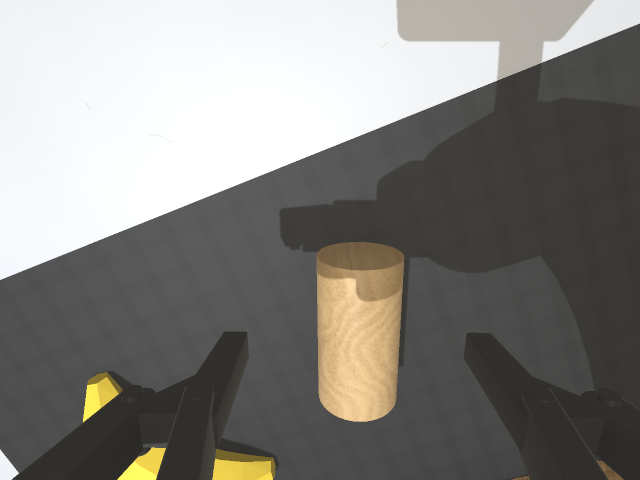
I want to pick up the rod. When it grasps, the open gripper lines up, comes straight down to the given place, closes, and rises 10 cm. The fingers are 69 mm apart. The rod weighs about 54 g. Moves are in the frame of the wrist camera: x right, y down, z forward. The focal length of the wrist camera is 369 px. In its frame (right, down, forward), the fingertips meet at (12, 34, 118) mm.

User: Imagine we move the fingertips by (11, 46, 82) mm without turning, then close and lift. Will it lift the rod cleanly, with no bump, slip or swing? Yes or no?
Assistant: No

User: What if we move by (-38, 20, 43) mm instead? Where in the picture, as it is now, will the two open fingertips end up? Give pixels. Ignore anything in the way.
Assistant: (180, 362) and (338, 363)

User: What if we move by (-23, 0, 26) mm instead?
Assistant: (201, 327) and (378, 328)
